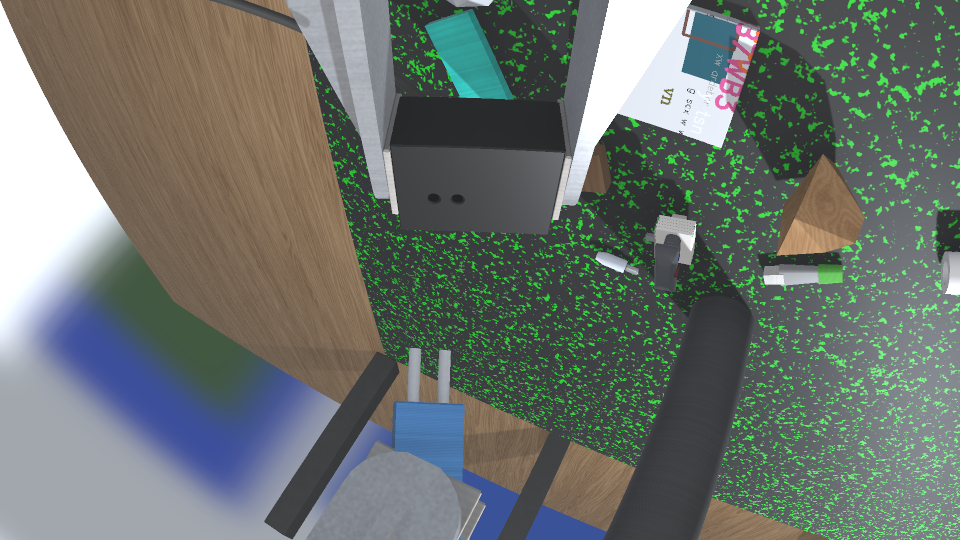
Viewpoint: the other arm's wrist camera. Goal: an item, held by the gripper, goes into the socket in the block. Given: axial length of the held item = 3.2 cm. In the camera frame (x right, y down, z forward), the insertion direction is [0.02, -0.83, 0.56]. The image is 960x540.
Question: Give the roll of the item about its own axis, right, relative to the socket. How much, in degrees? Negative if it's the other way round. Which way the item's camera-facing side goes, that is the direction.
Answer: 13
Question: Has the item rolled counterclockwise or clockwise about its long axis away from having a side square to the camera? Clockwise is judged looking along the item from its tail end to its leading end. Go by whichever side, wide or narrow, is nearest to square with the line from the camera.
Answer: Clockwise
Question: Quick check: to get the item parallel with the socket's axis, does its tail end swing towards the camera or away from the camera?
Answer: Towards
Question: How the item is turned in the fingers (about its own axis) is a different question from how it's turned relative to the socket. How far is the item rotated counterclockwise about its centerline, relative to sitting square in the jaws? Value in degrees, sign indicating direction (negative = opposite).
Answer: -18
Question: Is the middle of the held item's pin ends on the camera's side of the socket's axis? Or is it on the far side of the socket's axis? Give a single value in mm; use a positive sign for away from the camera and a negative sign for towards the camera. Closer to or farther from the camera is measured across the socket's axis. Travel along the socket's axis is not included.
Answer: -3.0
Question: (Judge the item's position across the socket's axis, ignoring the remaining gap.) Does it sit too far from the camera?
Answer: No.
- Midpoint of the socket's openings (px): (445, 199)
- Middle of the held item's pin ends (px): (430, 349)
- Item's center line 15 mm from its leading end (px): (426, 438)
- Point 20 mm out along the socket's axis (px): (439, 277)
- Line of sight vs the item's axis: 84 deg
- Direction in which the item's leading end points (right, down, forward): [0.03, -0.97, 0.25]
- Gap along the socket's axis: 36.9 mm
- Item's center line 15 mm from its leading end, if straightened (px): (424, 434)
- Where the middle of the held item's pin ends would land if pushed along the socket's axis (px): (443, 189)
